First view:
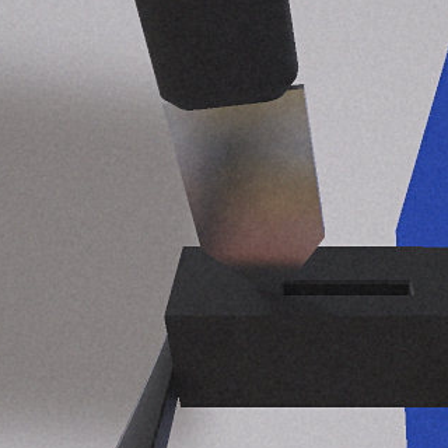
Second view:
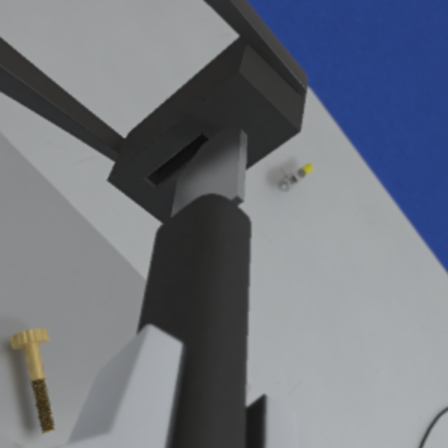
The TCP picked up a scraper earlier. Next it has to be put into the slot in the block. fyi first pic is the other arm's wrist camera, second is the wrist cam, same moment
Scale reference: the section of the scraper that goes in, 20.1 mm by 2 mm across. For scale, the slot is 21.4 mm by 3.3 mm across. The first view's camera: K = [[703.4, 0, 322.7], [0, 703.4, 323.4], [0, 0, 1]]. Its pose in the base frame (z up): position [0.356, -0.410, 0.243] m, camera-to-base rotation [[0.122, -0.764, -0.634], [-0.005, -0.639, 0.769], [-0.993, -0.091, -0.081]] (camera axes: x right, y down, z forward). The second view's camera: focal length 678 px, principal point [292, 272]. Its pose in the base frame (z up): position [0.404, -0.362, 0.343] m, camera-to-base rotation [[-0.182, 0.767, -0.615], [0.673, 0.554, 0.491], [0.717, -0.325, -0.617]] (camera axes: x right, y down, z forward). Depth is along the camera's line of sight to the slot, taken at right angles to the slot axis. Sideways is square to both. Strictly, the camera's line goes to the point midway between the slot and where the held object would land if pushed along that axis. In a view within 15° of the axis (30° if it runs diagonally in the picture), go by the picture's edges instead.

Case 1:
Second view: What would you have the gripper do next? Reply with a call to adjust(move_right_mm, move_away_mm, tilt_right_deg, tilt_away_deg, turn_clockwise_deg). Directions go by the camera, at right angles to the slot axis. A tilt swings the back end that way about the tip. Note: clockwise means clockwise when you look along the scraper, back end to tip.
adjust(-6.3, 11.0, -5, 5, -2)
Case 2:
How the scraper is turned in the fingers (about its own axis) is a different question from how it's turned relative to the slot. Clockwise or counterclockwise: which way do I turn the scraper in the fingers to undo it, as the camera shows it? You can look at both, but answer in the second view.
counterclockwise
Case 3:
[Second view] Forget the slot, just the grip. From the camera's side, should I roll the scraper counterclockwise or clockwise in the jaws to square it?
counterclockwise
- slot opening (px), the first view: [346, 287]
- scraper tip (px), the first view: [271, 281]
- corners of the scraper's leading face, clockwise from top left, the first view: [252, 280], [290, 277], [290, 281], [251, 284]
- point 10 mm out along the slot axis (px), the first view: [348, 236]
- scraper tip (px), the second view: [213, 138]
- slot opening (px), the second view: [177, 161]
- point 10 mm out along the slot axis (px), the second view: [168, 187]
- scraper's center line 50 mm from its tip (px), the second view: [196, 289]
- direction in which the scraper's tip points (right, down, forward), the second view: [-0.02, -0.69, 0.73]
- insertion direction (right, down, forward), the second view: [0.10, -0.72, 0.68]
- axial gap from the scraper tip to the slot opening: 0.9 mm
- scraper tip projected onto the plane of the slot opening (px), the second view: [214, 136]
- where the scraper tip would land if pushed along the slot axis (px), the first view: [271, 285]
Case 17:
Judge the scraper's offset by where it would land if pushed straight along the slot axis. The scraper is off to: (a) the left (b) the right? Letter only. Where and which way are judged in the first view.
a
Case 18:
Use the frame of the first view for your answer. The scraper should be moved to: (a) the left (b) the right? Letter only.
b
